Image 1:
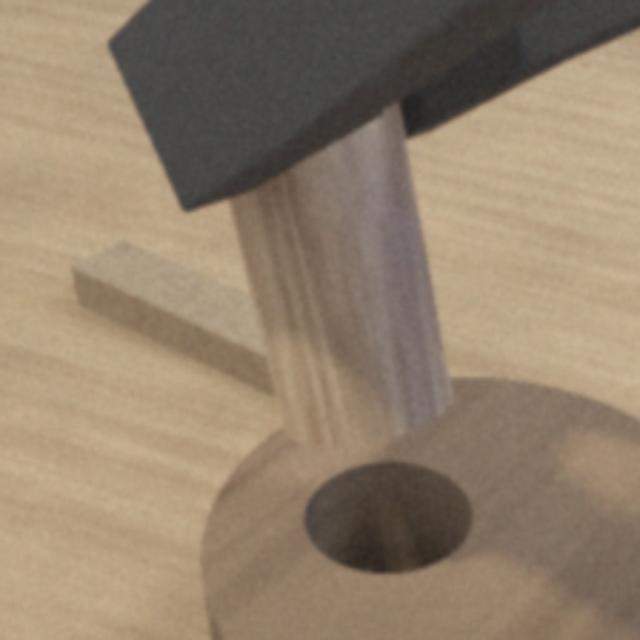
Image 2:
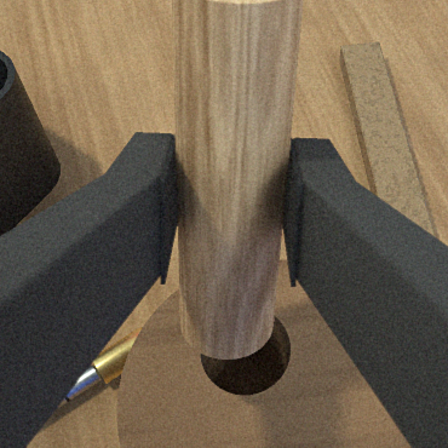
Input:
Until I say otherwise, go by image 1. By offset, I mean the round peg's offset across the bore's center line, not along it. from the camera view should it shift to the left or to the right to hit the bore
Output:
to the right
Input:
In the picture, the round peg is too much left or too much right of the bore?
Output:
Too much left
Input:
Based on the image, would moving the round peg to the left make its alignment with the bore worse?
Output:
Yes
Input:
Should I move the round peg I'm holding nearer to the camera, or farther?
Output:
I should move it farther.
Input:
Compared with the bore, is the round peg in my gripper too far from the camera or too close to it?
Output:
It's too close to the camera.
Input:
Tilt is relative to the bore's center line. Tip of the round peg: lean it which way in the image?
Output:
Left
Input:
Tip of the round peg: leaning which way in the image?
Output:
Right
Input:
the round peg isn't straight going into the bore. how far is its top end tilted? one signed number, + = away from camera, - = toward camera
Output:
+16.7°
